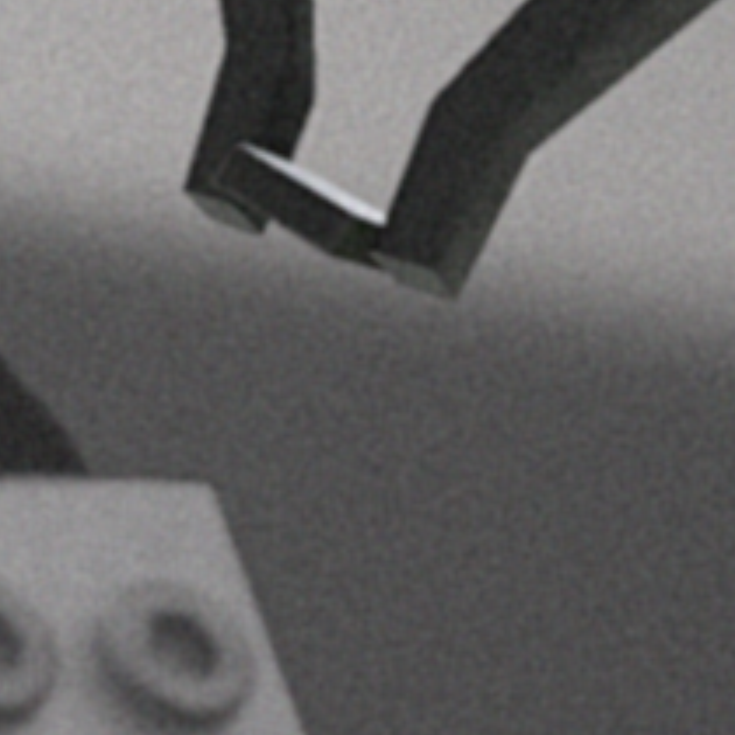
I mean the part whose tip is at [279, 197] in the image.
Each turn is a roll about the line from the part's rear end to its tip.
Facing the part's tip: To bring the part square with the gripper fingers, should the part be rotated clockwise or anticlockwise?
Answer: Anticlockwise
